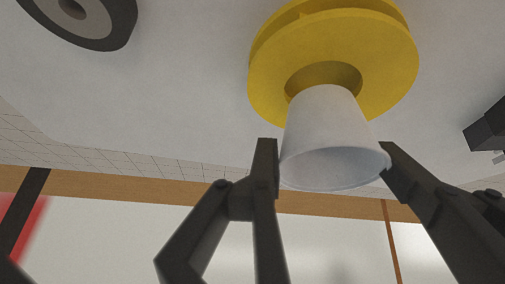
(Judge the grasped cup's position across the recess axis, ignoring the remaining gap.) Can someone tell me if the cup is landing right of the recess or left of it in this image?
It's landing left of it.
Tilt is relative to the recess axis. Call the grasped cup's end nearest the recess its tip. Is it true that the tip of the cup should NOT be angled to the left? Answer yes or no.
yes
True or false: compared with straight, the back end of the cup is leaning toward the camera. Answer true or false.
true
